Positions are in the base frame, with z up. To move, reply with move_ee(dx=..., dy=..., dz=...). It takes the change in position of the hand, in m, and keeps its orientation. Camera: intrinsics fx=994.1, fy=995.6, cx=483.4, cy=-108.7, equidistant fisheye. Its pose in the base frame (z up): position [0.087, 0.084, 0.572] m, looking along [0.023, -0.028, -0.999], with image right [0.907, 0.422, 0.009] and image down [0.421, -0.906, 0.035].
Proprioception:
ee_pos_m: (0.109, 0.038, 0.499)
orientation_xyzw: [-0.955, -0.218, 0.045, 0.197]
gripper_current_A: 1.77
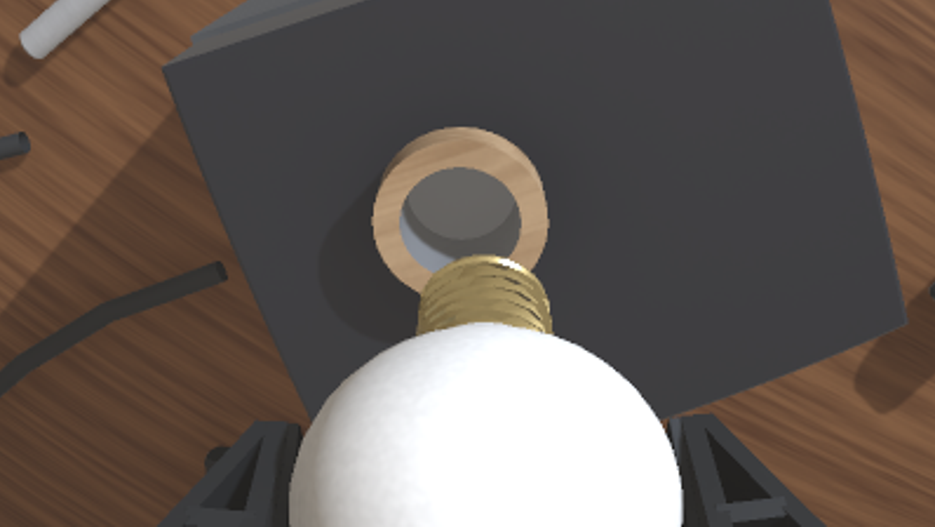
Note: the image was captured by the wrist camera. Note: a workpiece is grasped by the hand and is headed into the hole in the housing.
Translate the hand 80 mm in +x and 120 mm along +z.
move_ee(dx=0.080, dy=0.000, dz=0.120)

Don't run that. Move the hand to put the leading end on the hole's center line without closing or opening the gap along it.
move_ee(dx=-0.003, dy=-0.001, dz=0.000)
